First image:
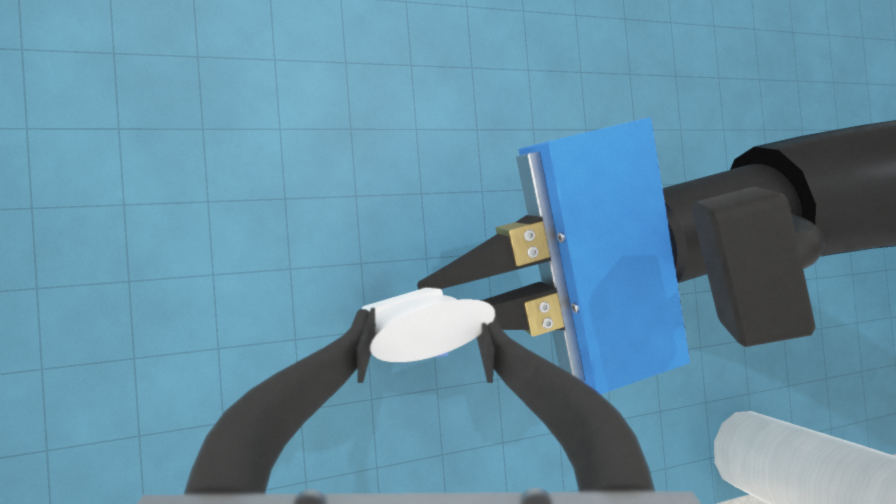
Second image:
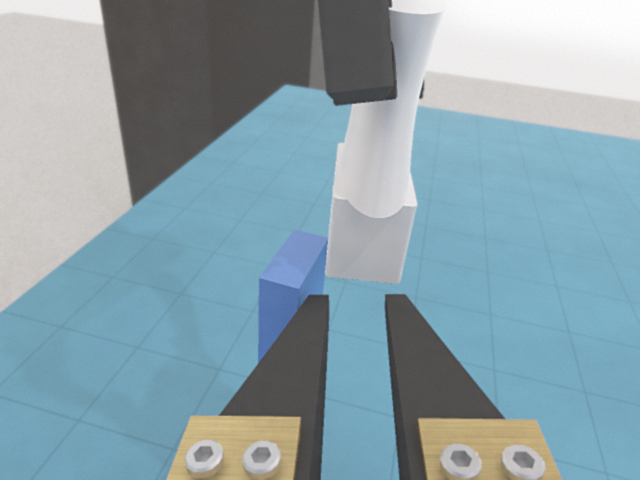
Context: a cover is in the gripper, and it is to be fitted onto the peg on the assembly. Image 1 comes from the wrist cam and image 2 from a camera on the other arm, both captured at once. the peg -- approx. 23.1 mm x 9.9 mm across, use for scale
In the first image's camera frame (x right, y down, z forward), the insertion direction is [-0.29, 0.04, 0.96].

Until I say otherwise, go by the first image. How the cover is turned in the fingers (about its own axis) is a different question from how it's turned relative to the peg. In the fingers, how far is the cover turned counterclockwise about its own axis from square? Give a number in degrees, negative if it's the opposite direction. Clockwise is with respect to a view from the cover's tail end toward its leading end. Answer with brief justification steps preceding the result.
Across its leading end, its midline runs from (395, 296) to (405, 335)
Square in the fingers, that would run from (401, 295) to (400, 336)
So it's rolled about 16° counterclockwise
So: 16

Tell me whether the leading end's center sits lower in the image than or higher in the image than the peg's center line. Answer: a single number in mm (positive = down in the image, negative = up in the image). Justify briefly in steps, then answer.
Leading end at (400, 316), peg at (423, 346)
Gap along the axis ≈ 1.5 mm
Pushed straight on, it lands at (400, 315)
Its miss has a component of 31.6 px up in the image
Scale that way ≈ 2.27 px/mm
Offset = 31.6 / 2.27 = 13.9 mm
So: -13.9

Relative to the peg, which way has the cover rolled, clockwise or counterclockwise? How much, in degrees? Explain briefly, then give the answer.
Across its leading end, its midline runs from (395, 296) to (405, 335)
Matched to the peg, that would run from (400, 295) to (401, 336)
So it's rolled about 14° counterclockwise
So: 14° counterclockwise
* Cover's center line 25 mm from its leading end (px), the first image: (413, 321)
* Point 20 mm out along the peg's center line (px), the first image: (434, 353)
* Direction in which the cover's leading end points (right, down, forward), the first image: [-0.29, 0.04, 0.96]
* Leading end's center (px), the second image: (361, 244)
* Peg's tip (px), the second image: (296, 256)
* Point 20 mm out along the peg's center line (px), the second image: (300, 184)
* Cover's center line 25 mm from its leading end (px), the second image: (375, 153)
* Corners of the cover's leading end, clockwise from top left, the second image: (330, 211), (392, 217), (400, 285), (324, 277)
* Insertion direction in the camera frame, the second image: [-0.08, 0.83, 0.55]
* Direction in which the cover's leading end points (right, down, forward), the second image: [-0.08, 0.83, 0.55]
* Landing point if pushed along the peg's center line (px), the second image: (361, 248)

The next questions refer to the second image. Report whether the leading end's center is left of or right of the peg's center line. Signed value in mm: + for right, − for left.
16.2

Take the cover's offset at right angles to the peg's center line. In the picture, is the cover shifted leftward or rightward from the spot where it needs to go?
It's shifted rightward.
